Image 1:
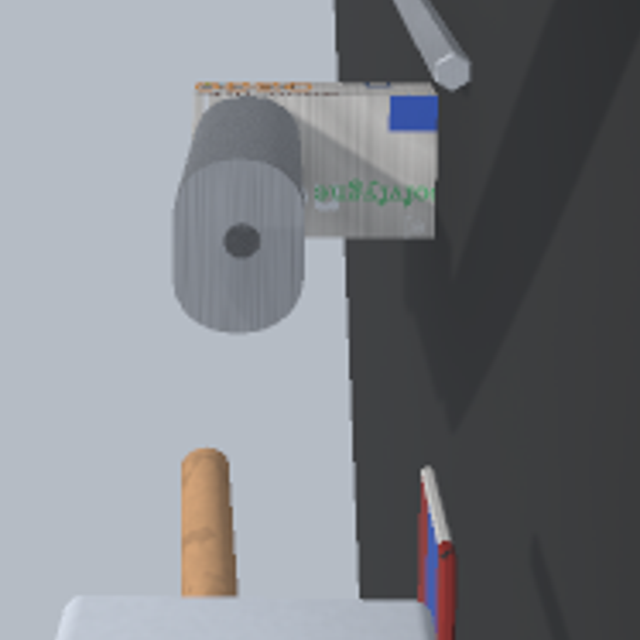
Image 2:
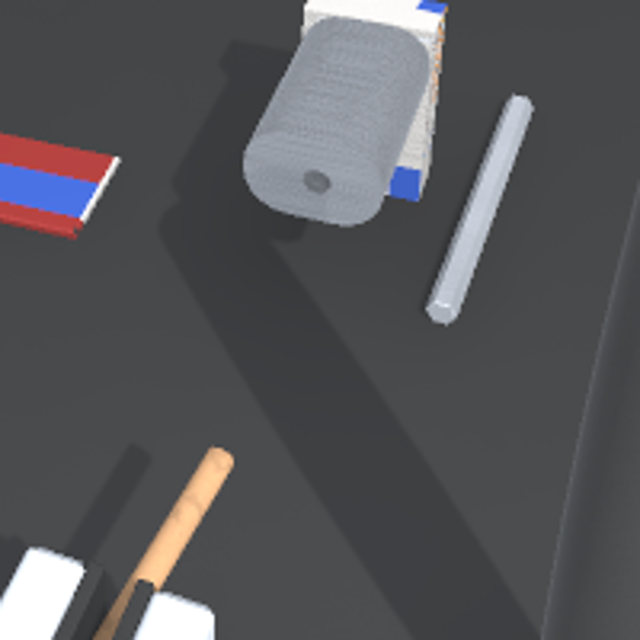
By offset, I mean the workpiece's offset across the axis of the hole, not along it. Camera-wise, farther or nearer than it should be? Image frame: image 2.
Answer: Nearer

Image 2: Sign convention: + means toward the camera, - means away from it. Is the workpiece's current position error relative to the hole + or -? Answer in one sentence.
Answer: The error is +.

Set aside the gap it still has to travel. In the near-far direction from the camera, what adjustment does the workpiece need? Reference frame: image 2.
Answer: Move it farther from the camera.

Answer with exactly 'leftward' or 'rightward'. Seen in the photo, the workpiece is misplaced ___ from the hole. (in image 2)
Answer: rightward

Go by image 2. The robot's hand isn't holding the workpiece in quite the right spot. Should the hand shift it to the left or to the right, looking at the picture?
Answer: It should shift it to the left.

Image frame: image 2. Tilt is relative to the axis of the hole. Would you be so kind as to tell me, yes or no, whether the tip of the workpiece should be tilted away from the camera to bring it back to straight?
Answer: Yes

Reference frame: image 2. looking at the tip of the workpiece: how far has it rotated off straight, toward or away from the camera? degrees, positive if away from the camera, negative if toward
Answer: -8°

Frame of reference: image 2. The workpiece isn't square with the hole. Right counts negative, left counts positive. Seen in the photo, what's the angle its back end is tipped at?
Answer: 7°
